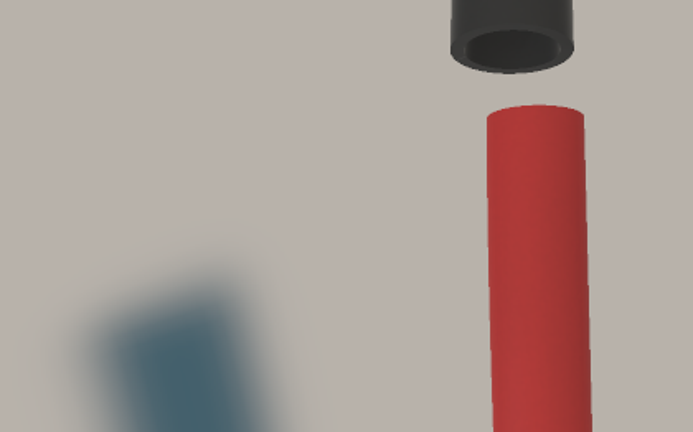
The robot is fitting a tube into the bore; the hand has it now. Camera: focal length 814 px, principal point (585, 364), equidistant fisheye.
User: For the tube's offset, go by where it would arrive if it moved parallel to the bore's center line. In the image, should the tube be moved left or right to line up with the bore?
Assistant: Left
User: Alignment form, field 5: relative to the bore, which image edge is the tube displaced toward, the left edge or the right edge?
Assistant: Right edge
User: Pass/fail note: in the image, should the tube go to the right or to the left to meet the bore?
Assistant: To the left
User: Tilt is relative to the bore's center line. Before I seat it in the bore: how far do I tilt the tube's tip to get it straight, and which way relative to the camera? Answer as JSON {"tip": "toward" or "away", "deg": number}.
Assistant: {"tip": "away", "deg": 4.4}
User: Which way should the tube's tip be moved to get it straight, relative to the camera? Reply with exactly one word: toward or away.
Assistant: away
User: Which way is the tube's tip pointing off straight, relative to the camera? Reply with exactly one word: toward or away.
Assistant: toward
